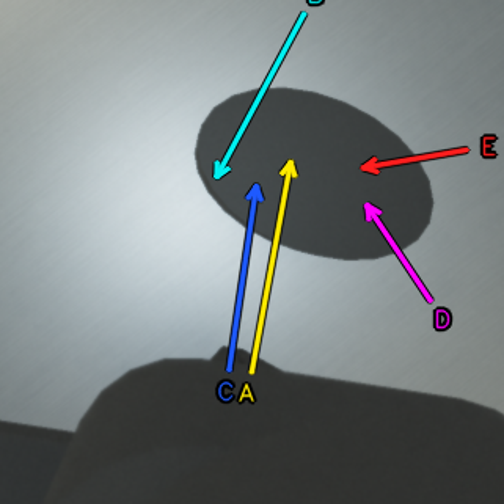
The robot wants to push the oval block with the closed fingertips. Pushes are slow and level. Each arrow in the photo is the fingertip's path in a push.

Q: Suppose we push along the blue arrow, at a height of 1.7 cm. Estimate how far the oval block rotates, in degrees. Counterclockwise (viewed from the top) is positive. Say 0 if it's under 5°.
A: -26

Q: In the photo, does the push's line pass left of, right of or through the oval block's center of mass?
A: Left of it

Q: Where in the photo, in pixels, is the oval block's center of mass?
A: [305, 176]

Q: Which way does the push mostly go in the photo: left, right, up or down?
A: up

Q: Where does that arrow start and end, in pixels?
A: From [229, 370] to [256, 186]
